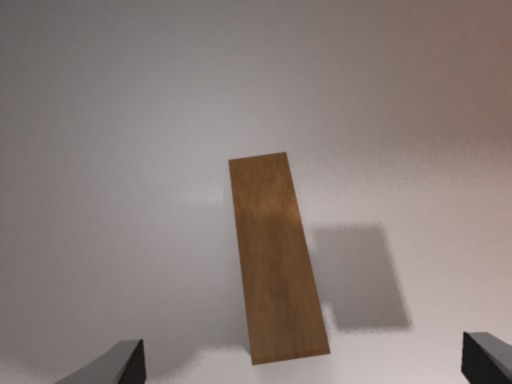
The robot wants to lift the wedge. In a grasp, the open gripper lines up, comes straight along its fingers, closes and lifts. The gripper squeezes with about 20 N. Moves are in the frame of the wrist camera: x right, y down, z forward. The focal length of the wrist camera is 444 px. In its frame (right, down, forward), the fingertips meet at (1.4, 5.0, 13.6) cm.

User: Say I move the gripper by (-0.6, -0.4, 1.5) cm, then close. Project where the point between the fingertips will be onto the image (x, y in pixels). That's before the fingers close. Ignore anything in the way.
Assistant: (281, 326)

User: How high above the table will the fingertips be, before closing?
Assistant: 2.7 cm

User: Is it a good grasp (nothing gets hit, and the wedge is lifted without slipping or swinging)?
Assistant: Yes.

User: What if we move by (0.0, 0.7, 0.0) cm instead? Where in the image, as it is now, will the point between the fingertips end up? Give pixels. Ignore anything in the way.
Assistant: (302, 376)

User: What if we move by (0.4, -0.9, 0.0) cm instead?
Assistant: (316, 325)
